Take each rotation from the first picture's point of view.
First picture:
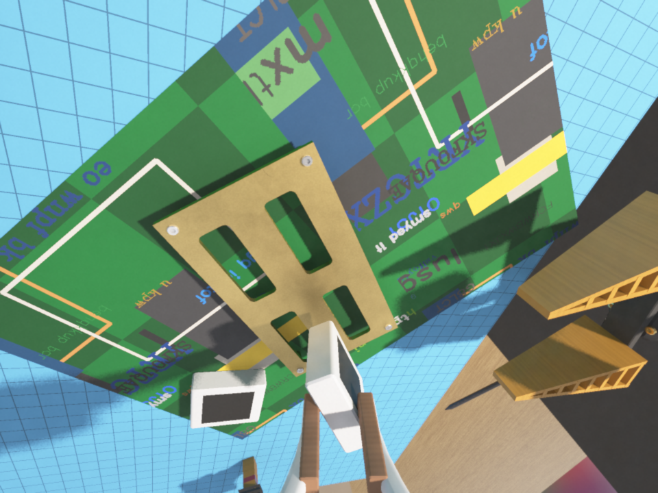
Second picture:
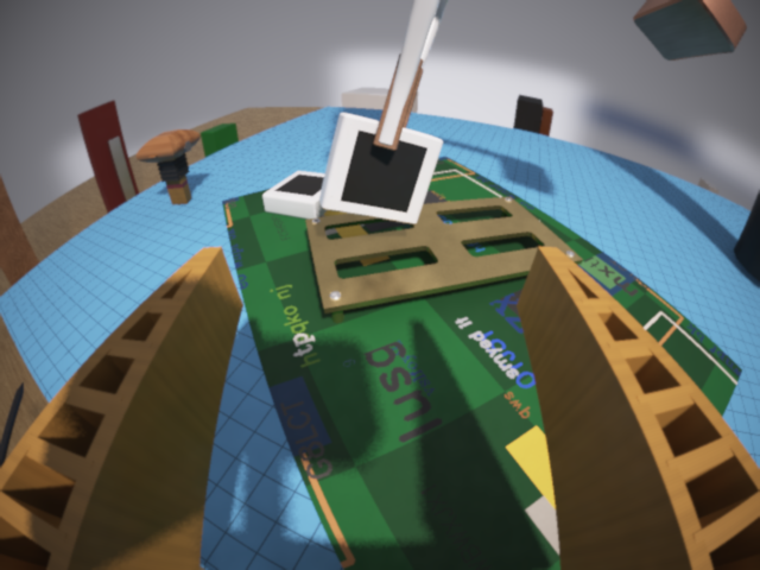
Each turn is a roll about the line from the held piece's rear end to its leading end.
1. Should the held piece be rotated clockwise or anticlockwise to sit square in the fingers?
clockwise
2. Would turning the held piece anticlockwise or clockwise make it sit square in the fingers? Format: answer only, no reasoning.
clockwise
